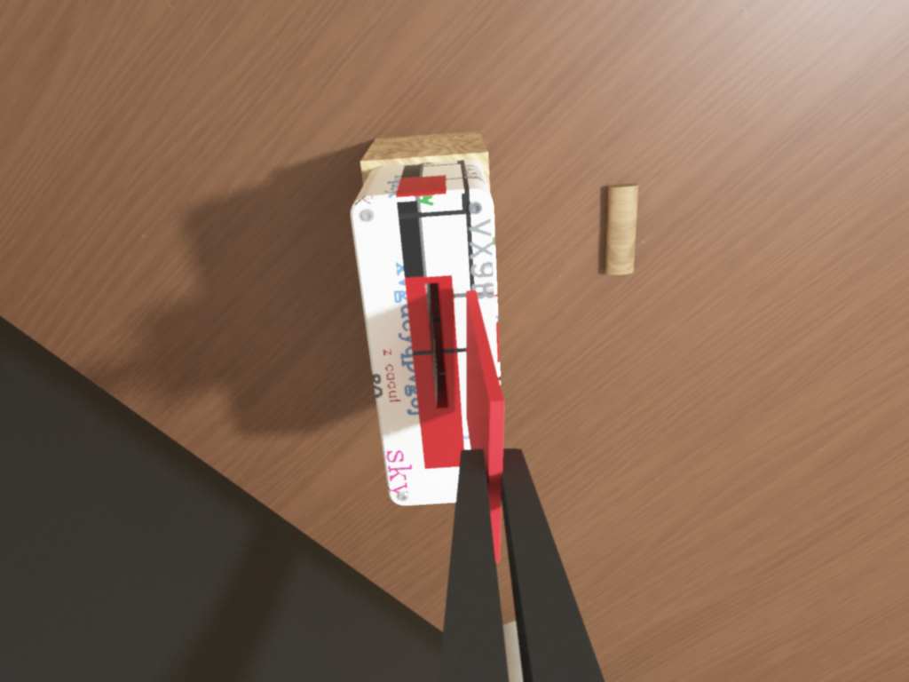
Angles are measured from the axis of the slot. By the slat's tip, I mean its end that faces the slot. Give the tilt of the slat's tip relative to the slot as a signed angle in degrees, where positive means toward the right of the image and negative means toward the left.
-2.4°
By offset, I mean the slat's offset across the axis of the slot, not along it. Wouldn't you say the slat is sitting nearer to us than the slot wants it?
Yes
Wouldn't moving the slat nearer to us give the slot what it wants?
No
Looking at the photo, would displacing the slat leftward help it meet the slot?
Yes
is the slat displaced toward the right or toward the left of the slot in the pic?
toward the right
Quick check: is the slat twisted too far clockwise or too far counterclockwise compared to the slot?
clockwise
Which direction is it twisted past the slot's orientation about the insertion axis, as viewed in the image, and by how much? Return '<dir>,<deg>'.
clockwise,3.3
